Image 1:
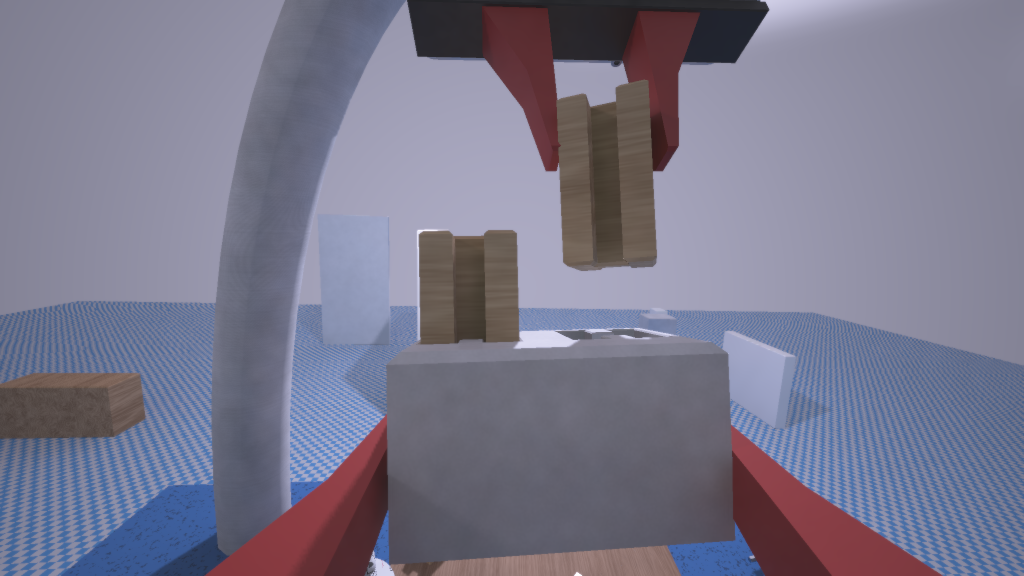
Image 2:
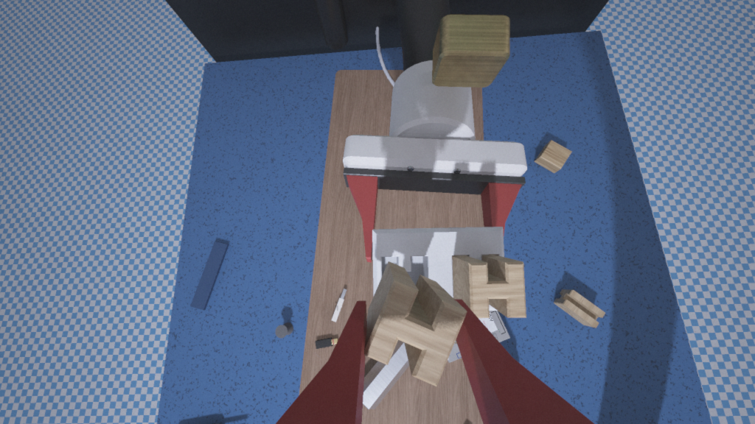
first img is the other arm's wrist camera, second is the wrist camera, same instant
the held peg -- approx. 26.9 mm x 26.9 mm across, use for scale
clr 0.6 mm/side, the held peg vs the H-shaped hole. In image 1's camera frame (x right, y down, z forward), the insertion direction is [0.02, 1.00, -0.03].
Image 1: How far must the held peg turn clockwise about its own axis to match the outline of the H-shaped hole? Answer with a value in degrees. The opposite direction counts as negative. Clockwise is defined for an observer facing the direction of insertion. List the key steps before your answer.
Across its tip, its midline runs from (575, 268) to (652, 264)
Matched to the H-shaped hole, that would run from (575, 267) to (649, 265)
So it's rolled about 24° clockwise
Final answer: -24
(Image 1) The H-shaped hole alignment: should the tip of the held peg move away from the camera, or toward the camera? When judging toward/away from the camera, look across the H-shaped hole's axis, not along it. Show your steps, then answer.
Tip at (612, 266), H-shaped hole at (607, 333)
Gap along the axis ≈ 21.4 mm
Pushed straight in, it lands at (614, 332)
Its miss has a component of 1.3 px away from the camera
Scale that way ≈ 0.29 px/mm
Offset = 1.3 / 0.29 = 4.5 mm
Final answer: toward
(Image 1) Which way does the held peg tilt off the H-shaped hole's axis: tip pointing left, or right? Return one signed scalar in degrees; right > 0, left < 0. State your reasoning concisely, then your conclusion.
Tip at (612, 266)
50 mm back along its center line: (605, 116)
If it were straight, that would be at (608, 115)
The difference has a component of 2.3 px left
At about 3.14 px/mm, that's 2.3 / 3.14 = 0.7 mm
Its rear end leans asin(0.7 / 50) = 1° that way, so its tip points right
Final answer: +1
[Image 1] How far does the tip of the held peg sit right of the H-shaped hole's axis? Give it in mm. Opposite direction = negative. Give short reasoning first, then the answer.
Tip at (612, 266), H-shaped hole at (607, 333)
Gap along the axis ≈ 21.4 mm
Pushed straight in, it lands at (614, 332)
Its miss has a component of 7.2 px right
Scale that way ≈ 3.22 px/mm
Offset = 7.2 / 3.22 = 2.2 mm
Final answer: +2.2
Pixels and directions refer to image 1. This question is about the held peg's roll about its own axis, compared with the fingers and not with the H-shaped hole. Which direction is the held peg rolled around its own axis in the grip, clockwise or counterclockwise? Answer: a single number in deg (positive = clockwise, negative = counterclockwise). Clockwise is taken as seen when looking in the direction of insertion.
+24
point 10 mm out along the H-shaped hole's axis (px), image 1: (606, 301)
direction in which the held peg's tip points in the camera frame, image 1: [0.04, 1.00, -0.03]
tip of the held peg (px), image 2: (402, 294)
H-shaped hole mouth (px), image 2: (405, 280)
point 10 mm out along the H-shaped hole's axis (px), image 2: (406, 283)
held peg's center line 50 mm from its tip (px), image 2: (414, 331)
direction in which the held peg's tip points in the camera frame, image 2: [0.00, 0.05, 1.00]
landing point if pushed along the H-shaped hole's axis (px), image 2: (399, 286)
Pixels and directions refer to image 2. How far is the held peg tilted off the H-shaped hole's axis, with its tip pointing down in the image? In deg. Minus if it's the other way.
0
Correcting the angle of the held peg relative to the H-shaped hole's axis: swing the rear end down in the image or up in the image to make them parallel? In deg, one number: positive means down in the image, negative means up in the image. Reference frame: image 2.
0
